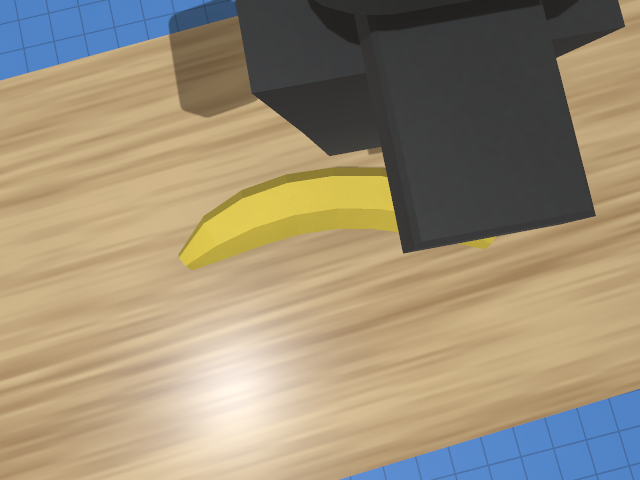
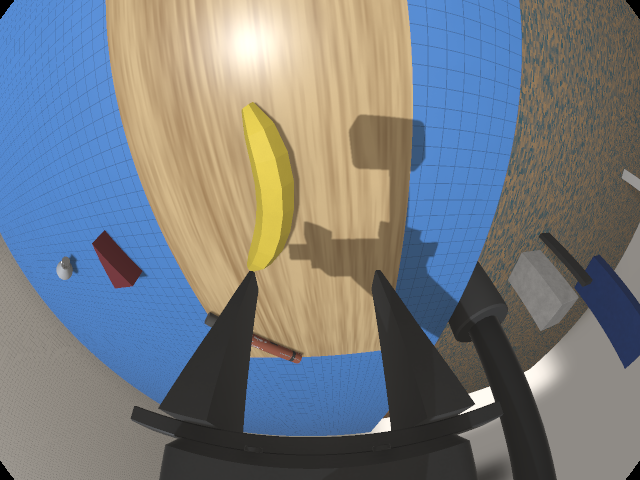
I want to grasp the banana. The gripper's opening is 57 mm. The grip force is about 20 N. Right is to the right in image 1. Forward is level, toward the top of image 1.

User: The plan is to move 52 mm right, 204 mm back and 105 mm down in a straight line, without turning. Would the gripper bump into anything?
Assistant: Yes
